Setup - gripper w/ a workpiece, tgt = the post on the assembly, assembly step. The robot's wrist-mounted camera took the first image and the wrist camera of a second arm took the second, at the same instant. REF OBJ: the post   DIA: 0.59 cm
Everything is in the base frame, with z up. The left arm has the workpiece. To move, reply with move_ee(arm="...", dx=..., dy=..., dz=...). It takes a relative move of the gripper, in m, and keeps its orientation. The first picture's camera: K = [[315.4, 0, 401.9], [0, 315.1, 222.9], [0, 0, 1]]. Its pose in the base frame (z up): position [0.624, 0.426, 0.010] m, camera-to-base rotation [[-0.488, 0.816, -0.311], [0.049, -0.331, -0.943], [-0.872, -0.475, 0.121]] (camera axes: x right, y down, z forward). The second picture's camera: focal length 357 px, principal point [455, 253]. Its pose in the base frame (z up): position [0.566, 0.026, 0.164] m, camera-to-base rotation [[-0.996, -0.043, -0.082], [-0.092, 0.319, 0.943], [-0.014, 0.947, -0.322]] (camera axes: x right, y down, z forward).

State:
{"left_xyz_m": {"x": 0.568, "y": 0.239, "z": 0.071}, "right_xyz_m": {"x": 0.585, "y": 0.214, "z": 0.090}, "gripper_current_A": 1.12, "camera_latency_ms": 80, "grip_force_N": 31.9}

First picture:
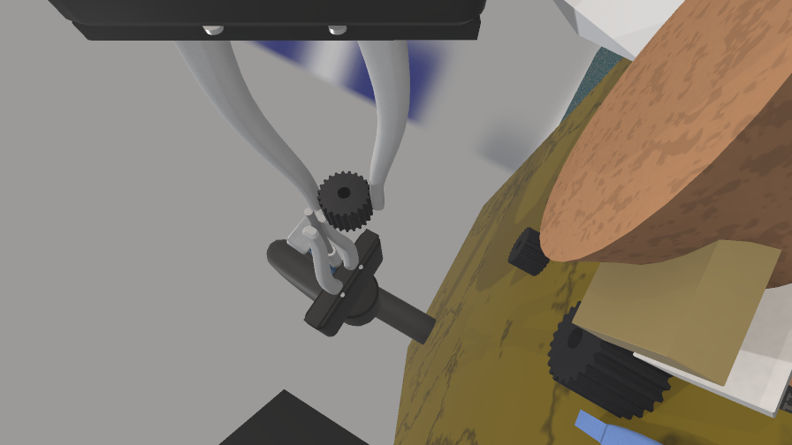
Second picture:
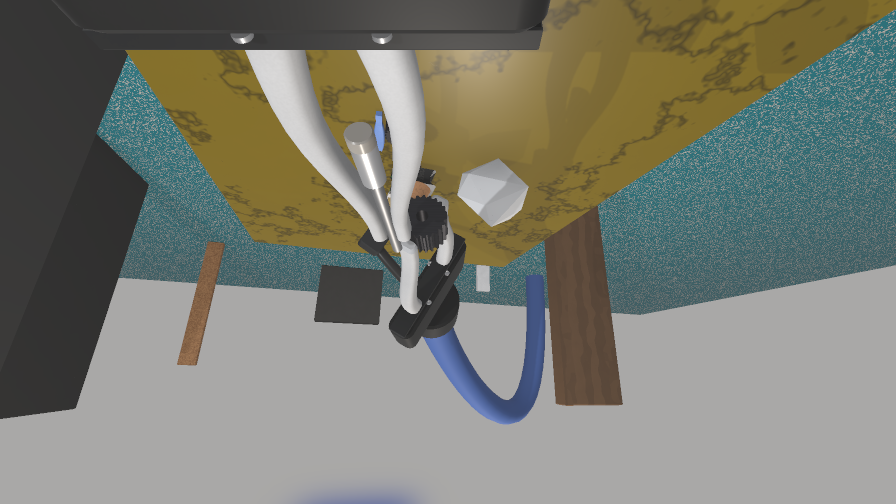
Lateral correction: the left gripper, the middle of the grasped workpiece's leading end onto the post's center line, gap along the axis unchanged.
move_ee(arm="left", dx=0.014, dy=-0.001, dz=0.023)
